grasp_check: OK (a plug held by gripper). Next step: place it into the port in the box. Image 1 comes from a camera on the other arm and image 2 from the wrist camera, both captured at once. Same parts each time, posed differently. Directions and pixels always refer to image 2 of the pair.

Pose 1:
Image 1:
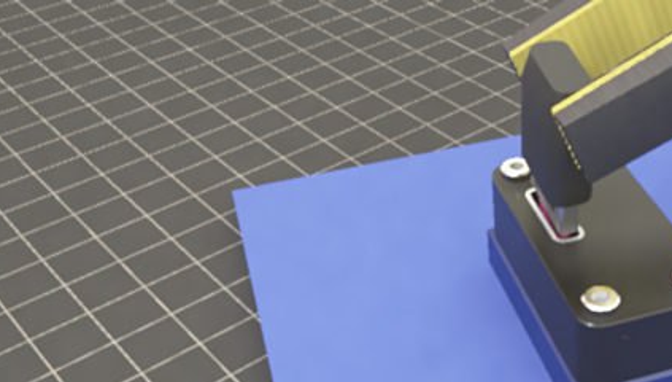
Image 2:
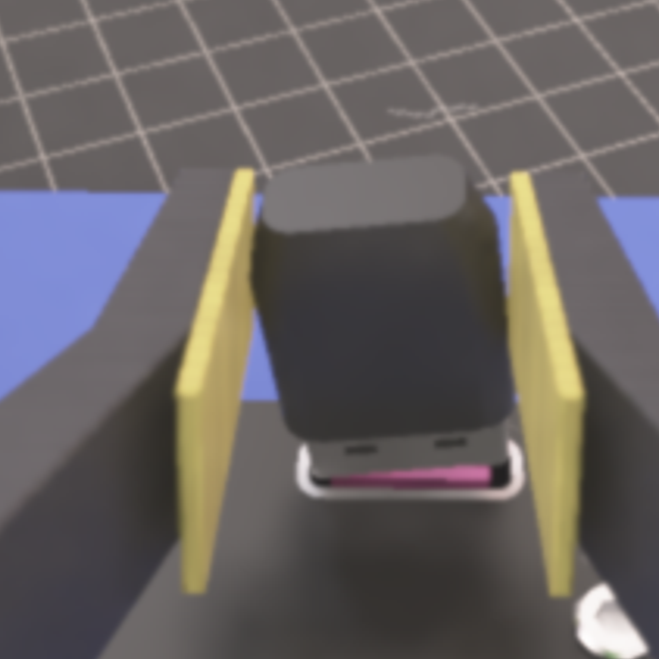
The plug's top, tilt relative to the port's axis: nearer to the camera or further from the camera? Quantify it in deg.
further, 1°

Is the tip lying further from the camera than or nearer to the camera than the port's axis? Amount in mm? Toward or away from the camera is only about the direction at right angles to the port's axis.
0.0 mm

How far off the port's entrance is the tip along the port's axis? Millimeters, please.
2.1 mm

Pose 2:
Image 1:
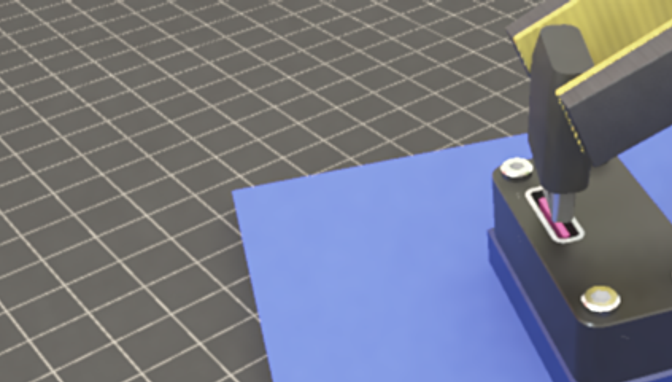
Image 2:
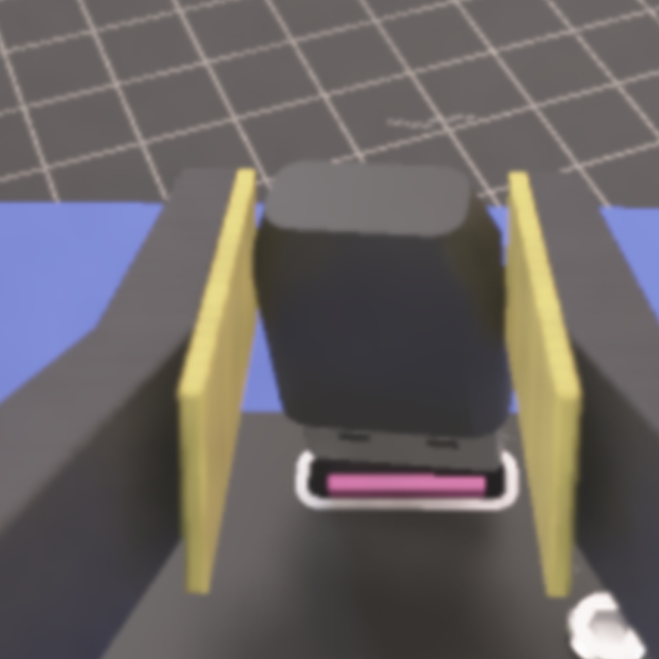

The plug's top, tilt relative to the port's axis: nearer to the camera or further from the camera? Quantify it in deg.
nearer, 2°

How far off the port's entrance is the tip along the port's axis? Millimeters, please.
4.8 mm

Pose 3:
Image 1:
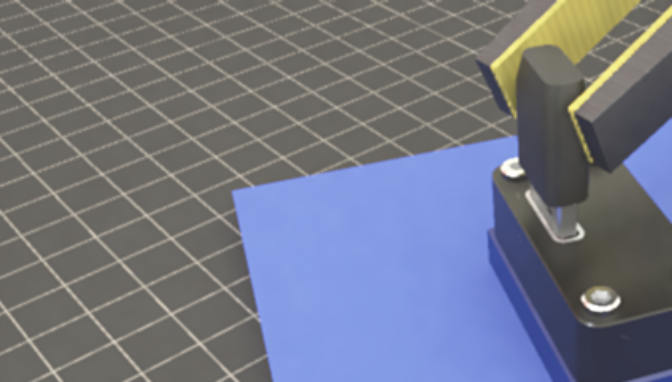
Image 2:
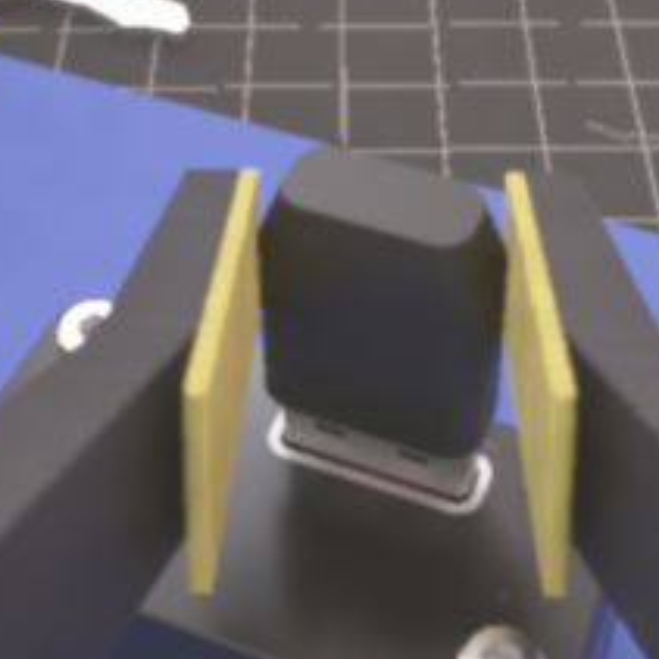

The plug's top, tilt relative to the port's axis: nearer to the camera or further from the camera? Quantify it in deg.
0°

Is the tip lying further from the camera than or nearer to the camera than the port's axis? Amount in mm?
further, 0.3 mm

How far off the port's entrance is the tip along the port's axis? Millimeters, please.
0.2 mm

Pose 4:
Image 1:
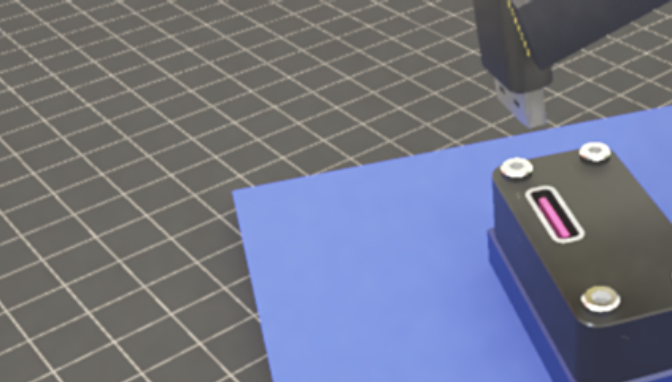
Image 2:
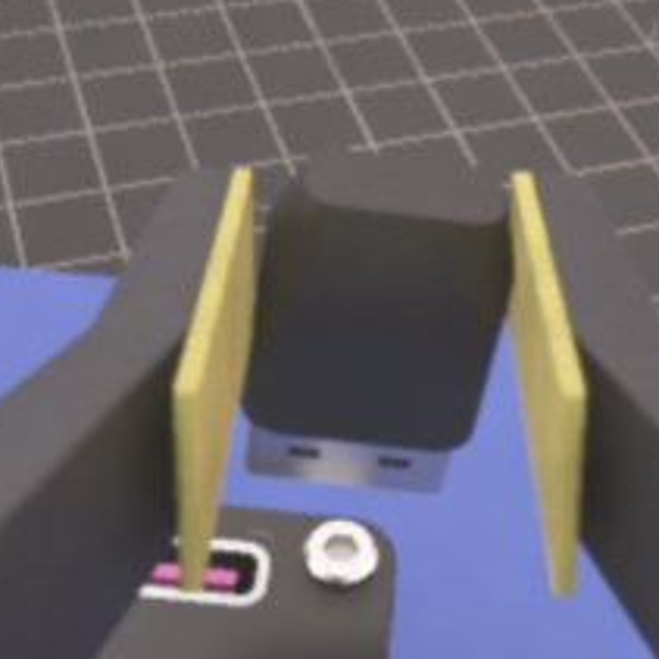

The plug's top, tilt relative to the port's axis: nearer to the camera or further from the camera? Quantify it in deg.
further, 3°

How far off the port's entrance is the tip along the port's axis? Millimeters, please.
15.3 mm
